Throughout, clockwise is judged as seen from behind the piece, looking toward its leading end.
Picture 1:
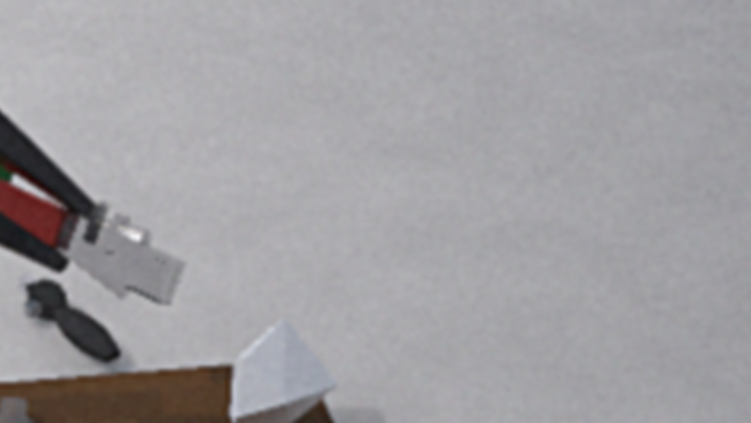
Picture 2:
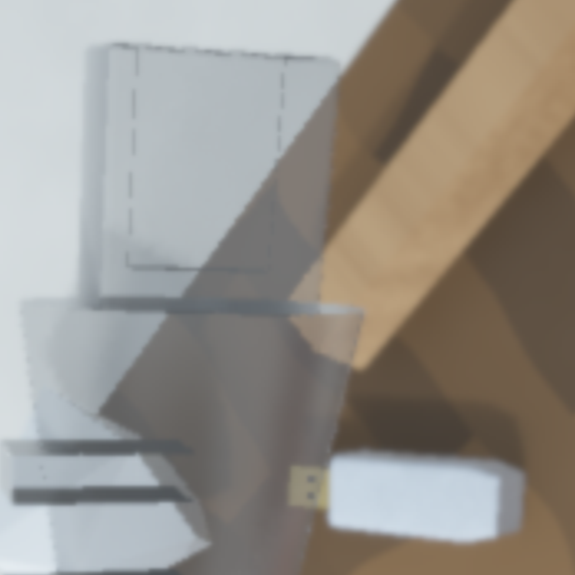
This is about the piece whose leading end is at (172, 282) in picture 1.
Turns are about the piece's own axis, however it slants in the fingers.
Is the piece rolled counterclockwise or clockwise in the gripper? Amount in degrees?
17° clockwise
